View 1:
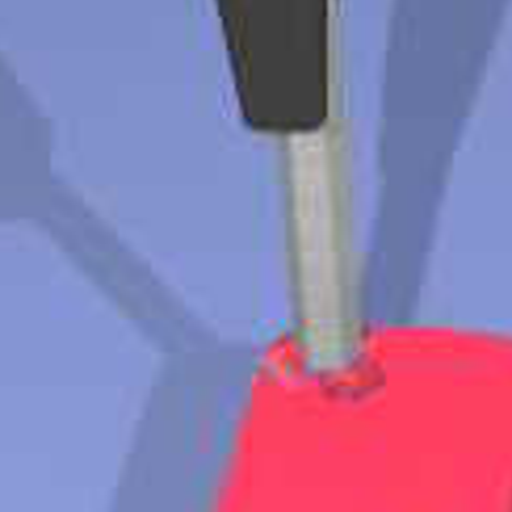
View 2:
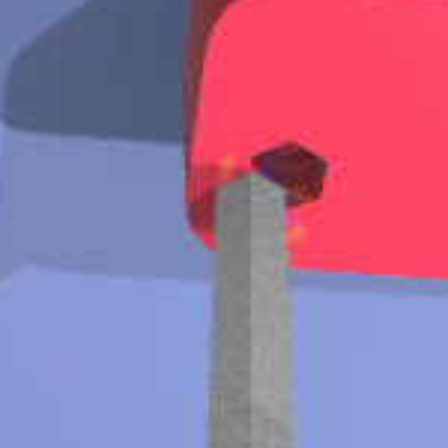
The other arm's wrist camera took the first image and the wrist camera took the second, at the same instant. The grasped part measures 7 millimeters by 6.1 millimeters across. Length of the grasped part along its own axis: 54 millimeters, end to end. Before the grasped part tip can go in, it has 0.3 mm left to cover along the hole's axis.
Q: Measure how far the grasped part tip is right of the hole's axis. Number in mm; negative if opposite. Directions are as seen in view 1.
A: -1.9
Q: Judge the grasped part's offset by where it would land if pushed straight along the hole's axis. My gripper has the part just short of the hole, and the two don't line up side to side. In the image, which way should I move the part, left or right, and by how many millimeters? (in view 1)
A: Right, 1.9 mm
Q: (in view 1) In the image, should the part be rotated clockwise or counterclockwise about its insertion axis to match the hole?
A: clockwise
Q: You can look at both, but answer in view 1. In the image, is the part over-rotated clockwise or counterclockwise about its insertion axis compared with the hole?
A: counterclockwise
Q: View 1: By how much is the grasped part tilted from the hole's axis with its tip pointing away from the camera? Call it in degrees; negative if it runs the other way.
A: -4
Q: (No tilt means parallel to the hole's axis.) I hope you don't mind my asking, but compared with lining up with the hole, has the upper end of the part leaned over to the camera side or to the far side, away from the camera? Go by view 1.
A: Far side
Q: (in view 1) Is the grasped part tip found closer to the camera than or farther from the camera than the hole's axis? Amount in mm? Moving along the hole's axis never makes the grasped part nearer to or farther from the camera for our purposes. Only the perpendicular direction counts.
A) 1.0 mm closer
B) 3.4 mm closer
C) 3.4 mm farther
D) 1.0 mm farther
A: C
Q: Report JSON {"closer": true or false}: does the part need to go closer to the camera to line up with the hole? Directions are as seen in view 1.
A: {"closer": true}
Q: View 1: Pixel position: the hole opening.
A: (349, 377)
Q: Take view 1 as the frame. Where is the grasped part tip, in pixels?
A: (328, 355)
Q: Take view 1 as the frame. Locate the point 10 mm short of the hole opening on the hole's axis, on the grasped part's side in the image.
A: (342, 304)
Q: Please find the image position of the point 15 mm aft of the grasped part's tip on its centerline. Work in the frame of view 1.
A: (319, 238)
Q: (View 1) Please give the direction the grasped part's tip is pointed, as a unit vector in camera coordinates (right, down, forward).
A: [0.03, 0.82, 0.57]
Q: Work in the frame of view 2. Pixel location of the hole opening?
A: (286, 177)
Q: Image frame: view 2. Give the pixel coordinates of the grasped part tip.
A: (250, 202)
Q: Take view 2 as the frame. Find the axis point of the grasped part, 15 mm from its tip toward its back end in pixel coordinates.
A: (250, 316)
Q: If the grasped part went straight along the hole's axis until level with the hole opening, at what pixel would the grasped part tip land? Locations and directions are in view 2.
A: (250, 200)
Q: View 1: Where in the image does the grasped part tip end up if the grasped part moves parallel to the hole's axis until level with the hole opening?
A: (329, 357)
